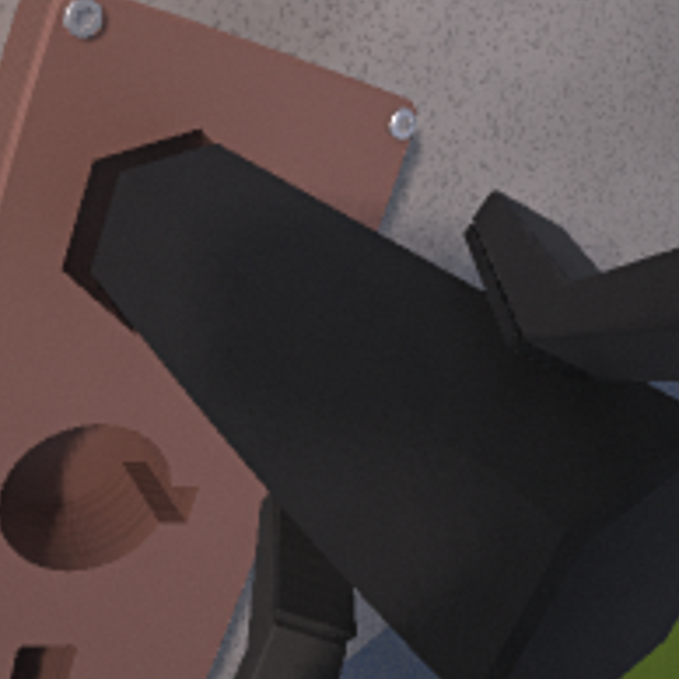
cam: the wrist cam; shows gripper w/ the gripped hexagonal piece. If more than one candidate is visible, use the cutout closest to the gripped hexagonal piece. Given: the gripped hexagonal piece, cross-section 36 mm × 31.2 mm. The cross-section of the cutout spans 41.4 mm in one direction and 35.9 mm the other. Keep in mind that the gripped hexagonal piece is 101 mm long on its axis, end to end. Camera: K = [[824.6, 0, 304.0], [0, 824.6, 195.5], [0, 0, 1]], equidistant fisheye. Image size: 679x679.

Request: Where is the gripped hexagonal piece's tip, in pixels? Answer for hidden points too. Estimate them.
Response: (182, 236)
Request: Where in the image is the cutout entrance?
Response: (166, 234)
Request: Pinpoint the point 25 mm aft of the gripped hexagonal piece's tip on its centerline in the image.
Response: (244, 290)
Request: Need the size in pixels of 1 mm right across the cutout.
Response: 5.1
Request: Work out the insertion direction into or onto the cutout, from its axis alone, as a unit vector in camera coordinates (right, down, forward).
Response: [-0.50, -0.28, 0.82]
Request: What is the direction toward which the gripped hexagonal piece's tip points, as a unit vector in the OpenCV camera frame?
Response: [-0.50, -0.28, 0.82]
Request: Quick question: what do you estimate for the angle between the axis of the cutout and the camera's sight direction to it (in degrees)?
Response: 29
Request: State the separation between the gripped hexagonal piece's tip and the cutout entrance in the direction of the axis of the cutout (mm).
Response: 7
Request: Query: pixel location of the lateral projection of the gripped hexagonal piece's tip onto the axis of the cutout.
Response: (179, 246)
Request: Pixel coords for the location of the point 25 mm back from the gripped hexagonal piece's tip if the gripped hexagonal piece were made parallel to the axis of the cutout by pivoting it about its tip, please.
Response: (245, 289)
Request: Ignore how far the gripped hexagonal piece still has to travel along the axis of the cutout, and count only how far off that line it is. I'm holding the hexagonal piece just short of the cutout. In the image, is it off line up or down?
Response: up
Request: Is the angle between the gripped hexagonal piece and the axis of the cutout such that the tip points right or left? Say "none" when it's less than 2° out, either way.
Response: none
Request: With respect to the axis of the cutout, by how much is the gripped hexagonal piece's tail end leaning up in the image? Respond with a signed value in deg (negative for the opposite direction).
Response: 0
